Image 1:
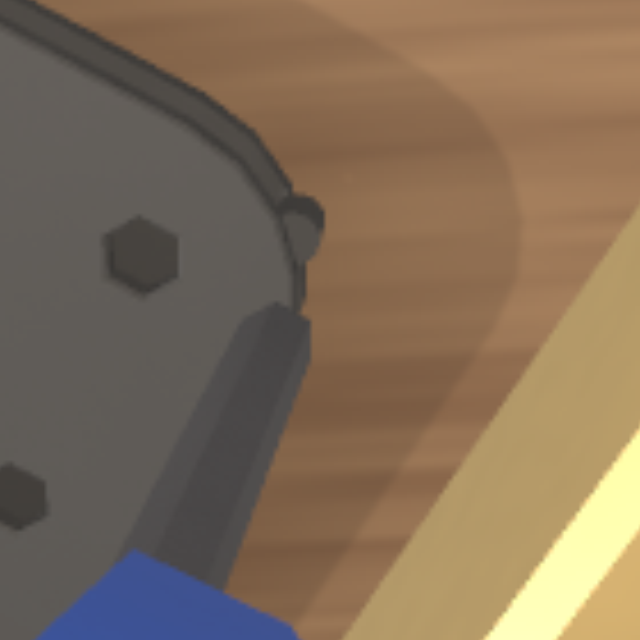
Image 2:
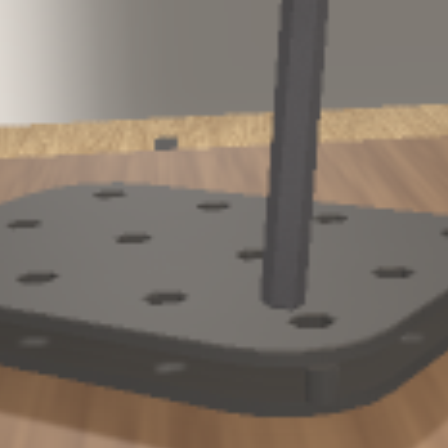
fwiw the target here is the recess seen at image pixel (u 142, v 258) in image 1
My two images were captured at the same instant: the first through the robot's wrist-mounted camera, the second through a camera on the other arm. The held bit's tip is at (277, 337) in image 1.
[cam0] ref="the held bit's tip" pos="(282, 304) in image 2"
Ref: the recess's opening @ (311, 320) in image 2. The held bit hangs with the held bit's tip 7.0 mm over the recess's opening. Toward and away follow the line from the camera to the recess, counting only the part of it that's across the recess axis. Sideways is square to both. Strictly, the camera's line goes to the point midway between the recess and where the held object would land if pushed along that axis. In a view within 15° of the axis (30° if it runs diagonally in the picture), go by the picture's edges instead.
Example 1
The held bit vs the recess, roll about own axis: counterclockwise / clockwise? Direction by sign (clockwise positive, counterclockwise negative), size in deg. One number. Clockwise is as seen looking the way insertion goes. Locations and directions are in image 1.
0

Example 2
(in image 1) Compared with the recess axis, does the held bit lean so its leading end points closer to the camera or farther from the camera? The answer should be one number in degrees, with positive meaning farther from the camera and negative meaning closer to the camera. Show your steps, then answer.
Leading end at (277, 337)
30 mm back along its center line: (219, 465)
If it were straight, that would be at (228, 505)
The difference has a component of 33.2 px closer to the camera
At about 12.43 px/mm, that's 33.2 / 12.43 = 2.7 mm
Its back end leans asin(2.7 / 30) = 5° that way, so its leading end points farther from the camera
=> 5

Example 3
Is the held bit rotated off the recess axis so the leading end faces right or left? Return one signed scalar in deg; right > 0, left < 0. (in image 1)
3
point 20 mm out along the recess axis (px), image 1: (94, 348)
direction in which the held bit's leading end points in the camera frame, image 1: [0.04, -0.41, 0.91]
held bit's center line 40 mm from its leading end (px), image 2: (302, 39)
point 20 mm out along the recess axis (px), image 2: (308, 199)
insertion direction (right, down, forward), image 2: [0.04, 0.97, 0.22]
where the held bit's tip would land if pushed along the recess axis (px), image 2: (283, 348)
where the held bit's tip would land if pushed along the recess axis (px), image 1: (286, 306)
